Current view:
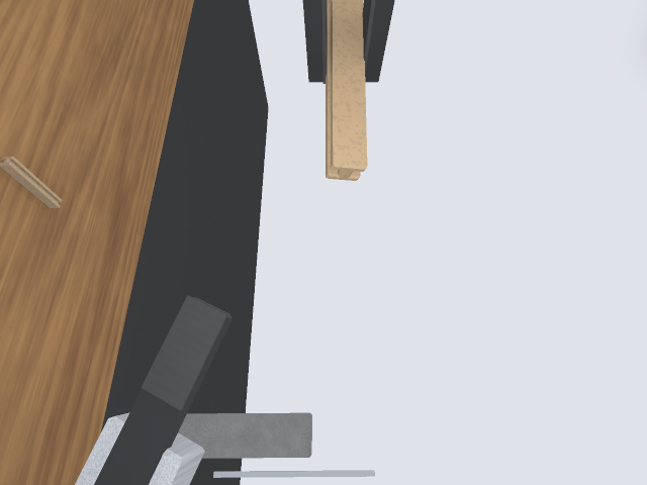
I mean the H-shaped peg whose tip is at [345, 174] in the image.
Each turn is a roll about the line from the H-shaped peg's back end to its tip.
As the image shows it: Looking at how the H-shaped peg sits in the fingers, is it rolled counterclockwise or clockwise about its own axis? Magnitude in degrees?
Clockwise, 12°
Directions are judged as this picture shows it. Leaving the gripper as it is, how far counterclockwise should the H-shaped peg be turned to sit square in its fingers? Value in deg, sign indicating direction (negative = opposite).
+12
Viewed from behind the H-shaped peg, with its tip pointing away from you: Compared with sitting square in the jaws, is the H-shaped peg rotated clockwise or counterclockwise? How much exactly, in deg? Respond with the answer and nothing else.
Counterclockwise, 12°
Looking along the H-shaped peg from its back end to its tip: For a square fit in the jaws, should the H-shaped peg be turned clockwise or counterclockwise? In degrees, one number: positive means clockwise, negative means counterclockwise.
+12
